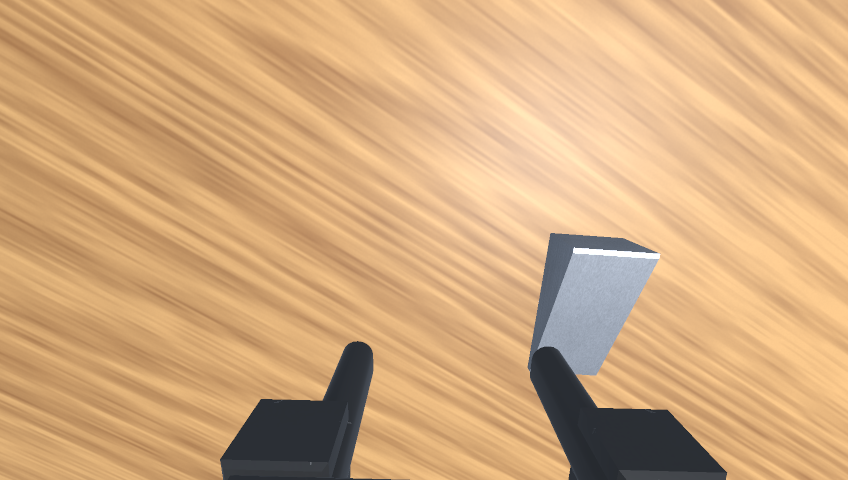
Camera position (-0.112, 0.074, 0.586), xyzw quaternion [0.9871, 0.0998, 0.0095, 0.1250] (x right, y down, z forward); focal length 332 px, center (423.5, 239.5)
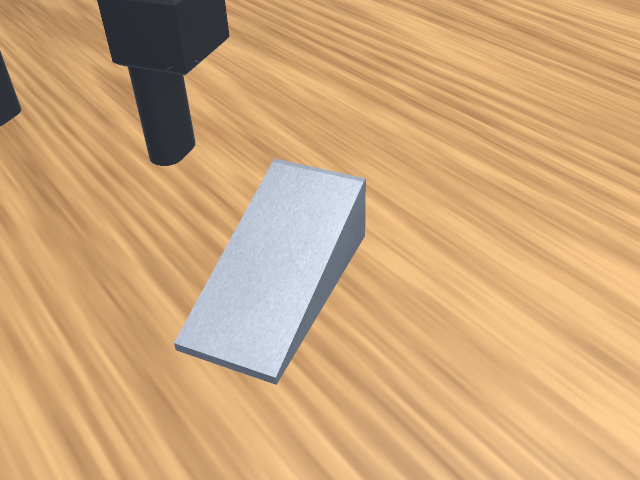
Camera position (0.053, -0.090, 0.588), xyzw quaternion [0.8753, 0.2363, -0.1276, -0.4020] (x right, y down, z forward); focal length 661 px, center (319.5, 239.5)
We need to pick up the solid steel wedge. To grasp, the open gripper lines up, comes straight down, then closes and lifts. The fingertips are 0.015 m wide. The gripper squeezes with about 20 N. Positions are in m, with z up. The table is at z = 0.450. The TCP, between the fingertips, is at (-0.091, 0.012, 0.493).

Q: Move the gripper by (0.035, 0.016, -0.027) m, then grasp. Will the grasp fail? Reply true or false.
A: true

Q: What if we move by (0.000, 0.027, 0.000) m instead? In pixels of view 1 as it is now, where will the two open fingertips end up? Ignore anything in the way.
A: (388, 283) and (556, 287)

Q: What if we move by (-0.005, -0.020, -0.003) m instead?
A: (349, 404) and (496, 407)

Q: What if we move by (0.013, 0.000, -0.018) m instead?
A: (414, 338) and (548, 341)

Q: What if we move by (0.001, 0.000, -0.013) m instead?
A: (382, 340) and (522, 343)

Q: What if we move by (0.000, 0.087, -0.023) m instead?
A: (428, 86) and (583, 90)

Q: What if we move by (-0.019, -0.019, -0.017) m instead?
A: (323, 370) and (455, 373)
